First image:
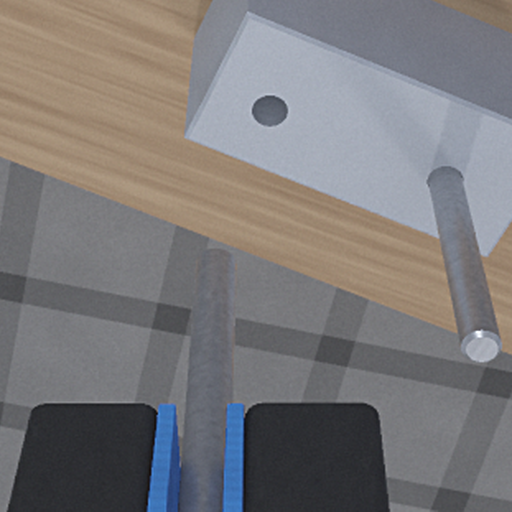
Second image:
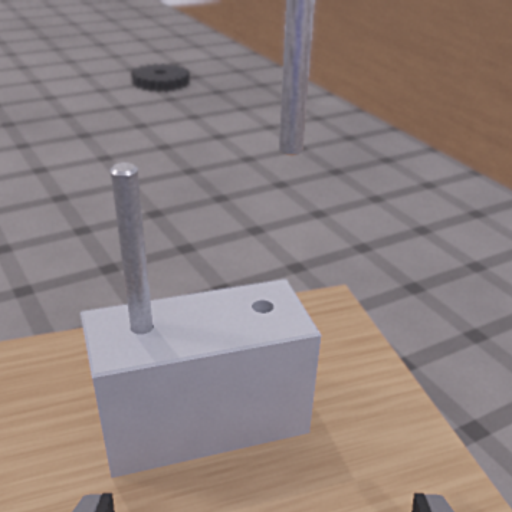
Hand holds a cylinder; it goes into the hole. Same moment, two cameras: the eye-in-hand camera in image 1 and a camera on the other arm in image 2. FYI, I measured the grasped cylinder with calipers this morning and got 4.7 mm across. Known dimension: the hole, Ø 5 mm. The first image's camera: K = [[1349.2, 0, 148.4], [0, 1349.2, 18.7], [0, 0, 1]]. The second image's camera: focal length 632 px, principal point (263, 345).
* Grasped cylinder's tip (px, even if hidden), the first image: (216, 262)
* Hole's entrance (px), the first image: (269, 110)
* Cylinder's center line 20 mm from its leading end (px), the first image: (210, 379)
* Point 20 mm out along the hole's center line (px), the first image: (270, 191)
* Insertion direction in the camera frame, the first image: [0.08, -0.44, 0.89]
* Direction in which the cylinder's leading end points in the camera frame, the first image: [0.08, -0.44, 0.89]
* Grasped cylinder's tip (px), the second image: (290, 151)
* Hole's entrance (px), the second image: (262, 306)
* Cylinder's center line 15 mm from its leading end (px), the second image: (296, 71)
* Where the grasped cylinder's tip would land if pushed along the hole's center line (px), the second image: (281, 294)
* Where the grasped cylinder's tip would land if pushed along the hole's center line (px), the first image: (224, 114)
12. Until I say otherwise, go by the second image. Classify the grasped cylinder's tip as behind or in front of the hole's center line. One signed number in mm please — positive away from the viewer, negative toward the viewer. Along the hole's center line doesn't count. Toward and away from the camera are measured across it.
+5.0
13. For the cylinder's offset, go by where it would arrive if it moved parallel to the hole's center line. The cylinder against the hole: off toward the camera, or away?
away
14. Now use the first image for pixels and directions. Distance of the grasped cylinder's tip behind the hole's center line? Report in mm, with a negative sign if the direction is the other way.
+0.8
